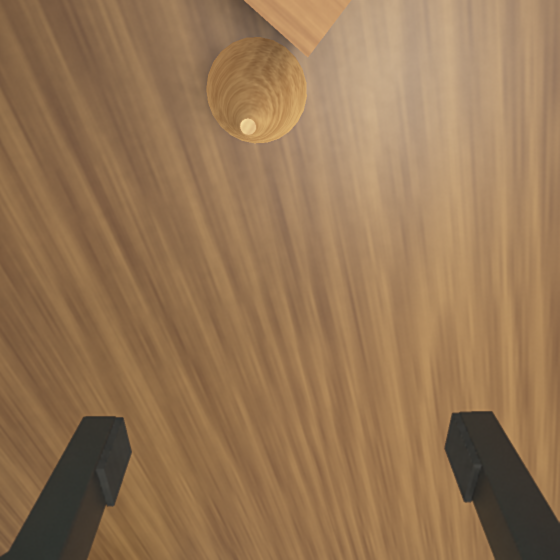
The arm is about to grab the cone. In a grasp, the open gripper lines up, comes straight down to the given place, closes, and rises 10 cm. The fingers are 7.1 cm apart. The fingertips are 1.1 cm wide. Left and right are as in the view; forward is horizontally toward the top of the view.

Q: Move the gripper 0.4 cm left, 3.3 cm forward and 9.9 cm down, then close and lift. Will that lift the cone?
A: No

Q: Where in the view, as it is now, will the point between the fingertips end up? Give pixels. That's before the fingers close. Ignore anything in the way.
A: (272, 157)

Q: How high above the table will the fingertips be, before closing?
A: 5.5 cm

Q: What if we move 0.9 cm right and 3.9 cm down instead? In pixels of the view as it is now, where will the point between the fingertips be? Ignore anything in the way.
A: (318, 329)

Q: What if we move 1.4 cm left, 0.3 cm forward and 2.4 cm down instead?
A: (234, 354)

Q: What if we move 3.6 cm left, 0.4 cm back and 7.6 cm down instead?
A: (184, 277)

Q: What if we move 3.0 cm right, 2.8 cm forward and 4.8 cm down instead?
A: (395, 230)

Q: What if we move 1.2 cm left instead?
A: (231, 433)

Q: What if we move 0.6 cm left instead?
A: (258, 432)

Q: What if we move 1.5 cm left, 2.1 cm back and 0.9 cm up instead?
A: (221, 528)

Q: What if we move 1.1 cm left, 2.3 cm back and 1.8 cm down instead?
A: (246, 442)
